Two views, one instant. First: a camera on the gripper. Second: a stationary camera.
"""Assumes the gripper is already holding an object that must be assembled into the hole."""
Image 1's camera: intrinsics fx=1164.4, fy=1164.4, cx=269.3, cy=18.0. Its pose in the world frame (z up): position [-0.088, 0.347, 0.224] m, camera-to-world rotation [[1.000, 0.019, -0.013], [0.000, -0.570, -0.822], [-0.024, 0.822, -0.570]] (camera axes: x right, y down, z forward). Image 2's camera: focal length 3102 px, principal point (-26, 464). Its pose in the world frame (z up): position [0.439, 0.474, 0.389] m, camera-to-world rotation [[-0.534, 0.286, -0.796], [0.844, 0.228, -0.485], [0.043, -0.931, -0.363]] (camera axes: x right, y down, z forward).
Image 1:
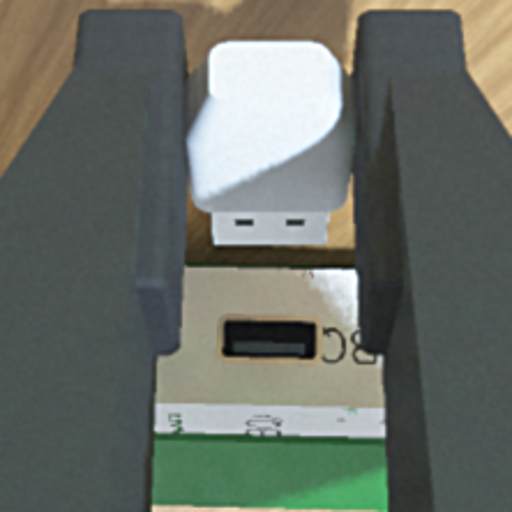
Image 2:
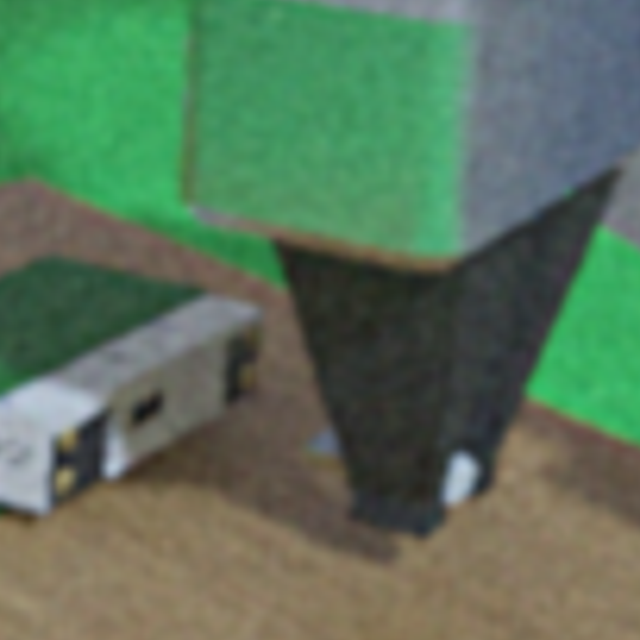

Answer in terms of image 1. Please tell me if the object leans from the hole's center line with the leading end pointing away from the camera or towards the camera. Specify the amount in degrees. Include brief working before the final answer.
If it were straight, the object would be seen about 25° from end-on
It's seen about 25° from end-on
Its rear end leans 25 - 25 = 0°
Answer: 0 degrees

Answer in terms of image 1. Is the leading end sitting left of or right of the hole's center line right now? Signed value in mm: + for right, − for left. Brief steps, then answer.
Leading end at (269, 225), hole at (269, 339)
Gap along the axis ≈ 38.9 mm
Pushed straight in, it lands at (269, 347)
Its miss has a component of 0.3 px right
Scale that way ≈ 7.39 px/mm
Offset = 0.3 / 7.39 = 0.0 mm
Answer: 0.0

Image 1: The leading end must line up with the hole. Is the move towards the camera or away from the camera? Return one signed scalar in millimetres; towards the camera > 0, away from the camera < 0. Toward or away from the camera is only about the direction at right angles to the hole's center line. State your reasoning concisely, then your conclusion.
Image 1: leading end at (269, 225), hole at (269, 339)
Image 2: leading end at (317, 446), hole at (146, 409)
Let g be the gap along the axis, d the offset away from image 1's camera, and s the offset to the right in image 1
s ≈ 0.0 mm
In image 1 it looks 11.8 mm out along the axis: 0.33 g + 0.94 d = 11.8
In image 2 it looks 34.7 mm out along the axis: 0.9 g + 0.18 d - 0.4 s = 34.7
Solving: g = 38.8 mm, d = -1.1 mm
Answer: -1.1
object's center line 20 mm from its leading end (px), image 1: (269, 135)
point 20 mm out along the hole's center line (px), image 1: (269, 282)
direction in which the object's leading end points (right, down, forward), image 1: [0.00, 0.57, 0.82]
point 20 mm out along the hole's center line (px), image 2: (233, 431)
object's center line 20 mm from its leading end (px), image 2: (408, 469)
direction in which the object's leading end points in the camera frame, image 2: [-0.84, -0.23, 0.48]
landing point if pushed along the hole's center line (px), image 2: (147, 404)
